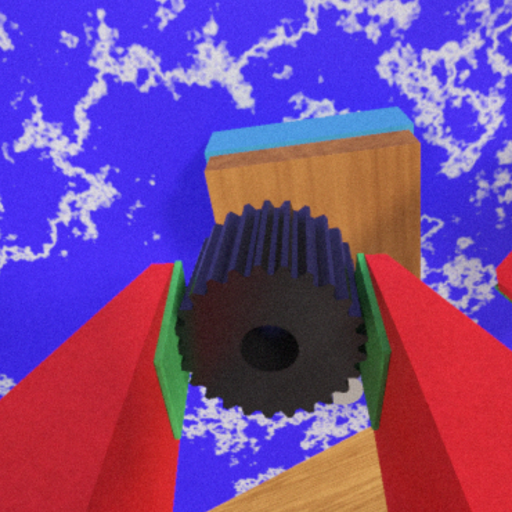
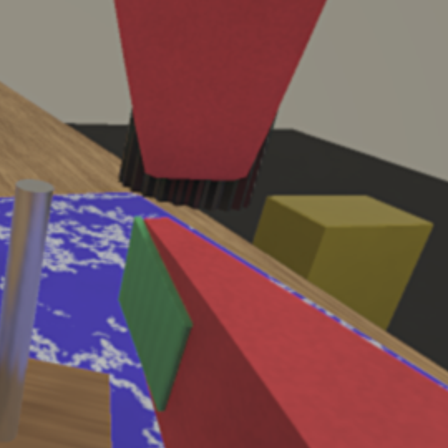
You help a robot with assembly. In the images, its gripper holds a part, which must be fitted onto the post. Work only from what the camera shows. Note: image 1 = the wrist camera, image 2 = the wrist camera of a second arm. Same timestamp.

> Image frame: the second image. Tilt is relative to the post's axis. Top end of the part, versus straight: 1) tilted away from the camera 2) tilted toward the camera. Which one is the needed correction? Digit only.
2
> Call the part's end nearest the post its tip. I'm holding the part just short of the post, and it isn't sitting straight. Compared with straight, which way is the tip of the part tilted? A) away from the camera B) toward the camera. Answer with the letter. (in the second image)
B
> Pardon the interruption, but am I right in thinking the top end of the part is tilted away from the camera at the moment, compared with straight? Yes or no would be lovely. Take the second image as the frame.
Yes
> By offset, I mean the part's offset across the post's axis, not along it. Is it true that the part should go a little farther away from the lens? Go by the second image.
No
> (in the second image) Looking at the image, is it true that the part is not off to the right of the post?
No
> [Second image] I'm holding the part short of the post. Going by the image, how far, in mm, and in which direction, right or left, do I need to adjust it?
31 mm, left
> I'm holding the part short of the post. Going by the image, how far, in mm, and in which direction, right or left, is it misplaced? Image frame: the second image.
31 mm, right
